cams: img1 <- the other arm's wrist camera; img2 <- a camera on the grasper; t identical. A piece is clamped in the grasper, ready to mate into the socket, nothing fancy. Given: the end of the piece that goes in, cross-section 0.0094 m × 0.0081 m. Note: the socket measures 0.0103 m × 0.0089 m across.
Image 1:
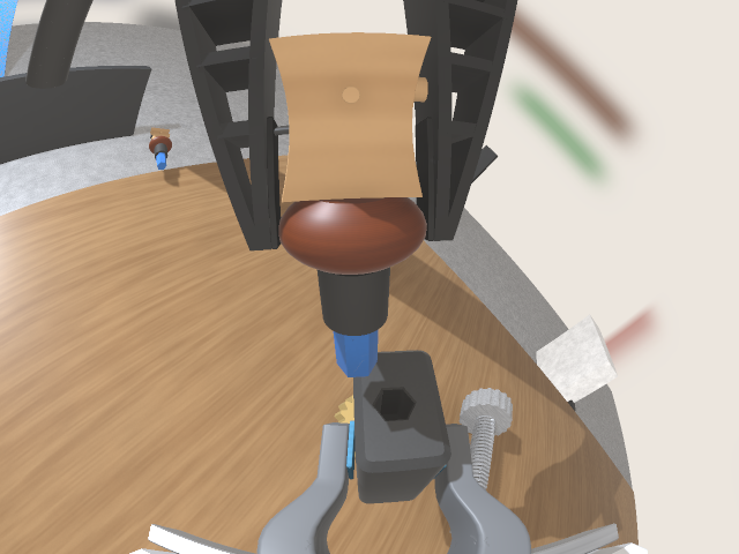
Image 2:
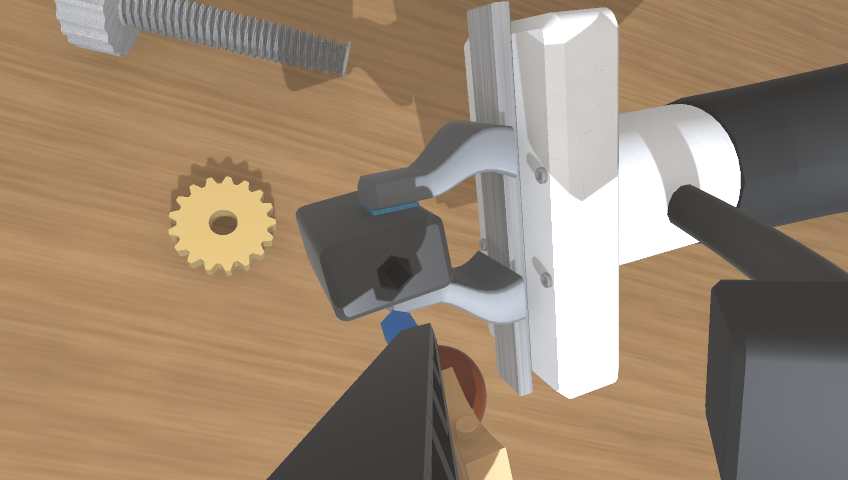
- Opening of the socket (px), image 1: (394, 403)
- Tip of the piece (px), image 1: (357, 363)
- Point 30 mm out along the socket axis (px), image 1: (408, 325)
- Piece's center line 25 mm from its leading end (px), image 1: (353, 275)
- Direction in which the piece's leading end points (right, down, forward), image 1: [0.00, 0.82, 0.58]
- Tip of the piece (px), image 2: (396, 324)
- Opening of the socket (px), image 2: (395, 273)
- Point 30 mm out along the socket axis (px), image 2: (433, 315)
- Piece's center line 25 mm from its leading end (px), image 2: (424, 374)
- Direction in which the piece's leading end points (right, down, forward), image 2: [-0.29, -0.29, 0.91]
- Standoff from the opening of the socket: 11 mm
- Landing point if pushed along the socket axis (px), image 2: (384, 308)
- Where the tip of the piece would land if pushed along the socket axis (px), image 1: (357, 387)
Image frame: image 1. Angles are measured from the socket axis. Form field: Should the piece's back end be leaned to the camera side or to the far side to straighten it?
The back end should be leaned 3.4° to the camera side.
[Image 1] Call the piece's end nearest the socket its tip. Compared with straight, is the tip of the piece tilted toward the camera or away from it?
The tip is tilted 3.4° toward the camera.
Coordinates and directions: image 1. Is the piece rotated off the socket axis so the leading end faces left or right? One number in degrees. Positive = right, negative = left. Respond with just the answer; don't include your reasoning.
1.1
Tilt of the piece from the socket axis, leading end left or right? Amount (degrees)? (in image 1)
1.1 deg right
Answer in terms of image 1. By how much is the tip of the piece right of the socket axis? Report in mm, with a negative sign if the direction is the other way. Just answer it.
-10
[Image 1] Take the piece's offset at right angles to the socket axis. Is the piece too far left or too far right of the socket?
left
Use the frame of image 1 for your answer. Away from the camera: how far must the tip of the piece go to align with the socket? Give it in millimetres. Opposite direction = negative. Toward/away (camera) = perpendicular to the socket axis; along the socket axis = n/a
-4
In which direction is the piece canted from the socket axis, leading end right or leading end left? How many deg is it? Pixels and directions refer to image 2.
3.3 deg right
